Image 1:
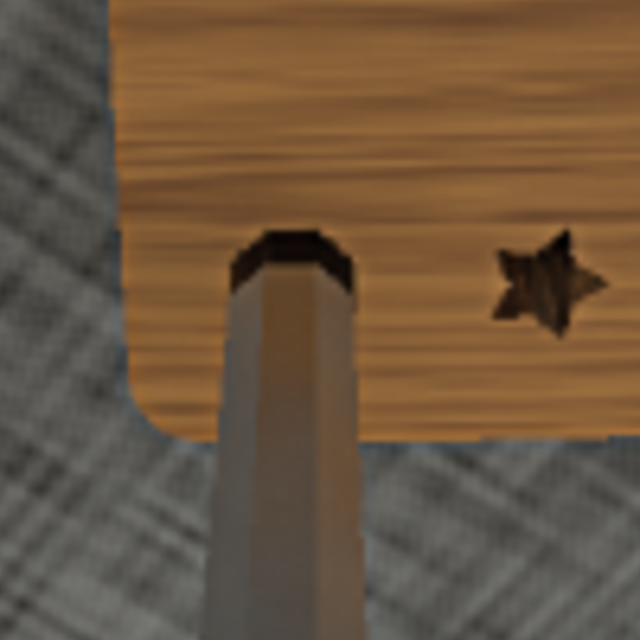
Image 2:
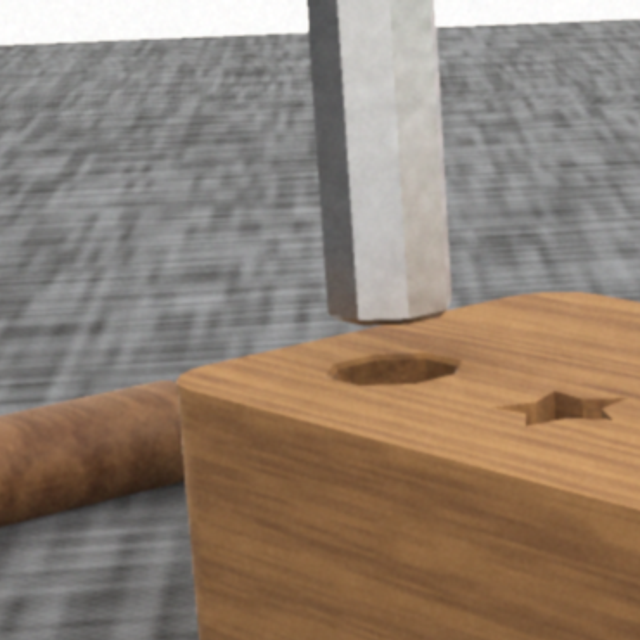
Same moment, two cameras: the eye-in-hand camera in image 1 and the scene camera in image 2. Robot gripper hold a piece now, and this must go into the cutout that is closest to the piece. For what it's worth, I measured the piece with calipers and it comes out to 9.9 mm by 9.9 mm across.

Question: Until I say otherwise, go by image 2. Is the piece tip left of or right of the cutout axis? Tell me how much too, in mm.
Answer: 0.0 mm
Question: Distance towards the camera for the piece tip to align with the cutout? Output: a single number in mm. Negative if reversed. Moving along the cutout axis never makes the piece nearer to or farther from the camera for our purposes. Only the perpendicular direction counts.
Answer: 0.0
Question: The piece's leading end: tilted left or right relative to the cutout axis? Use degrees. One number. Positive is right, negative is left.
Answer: 0
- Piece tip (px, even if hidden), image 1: x=291, y=315
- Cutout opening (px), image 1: x=292, y=288
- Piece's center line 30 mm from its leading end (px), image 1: x=286, y=532
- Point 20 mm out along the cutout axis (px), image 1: x=289, y=415
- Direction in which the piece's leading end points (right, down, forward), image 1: [0.00, -0.33, 0.95]
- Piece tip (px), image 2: x=390, y=313
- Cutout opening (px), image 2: x=394, y=368
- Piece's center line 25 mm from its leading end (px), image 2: x=371, y=12
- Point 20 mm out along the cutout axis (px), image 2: x=379, y=131
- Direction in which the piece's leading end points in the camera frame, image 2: [0.03, 0.96, 0.26]
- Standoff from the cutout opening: 4.7 mm
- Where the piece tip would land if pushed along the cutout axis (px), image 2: x=394, y=368
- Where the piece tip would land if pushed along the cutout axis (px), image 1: x=292, y=288
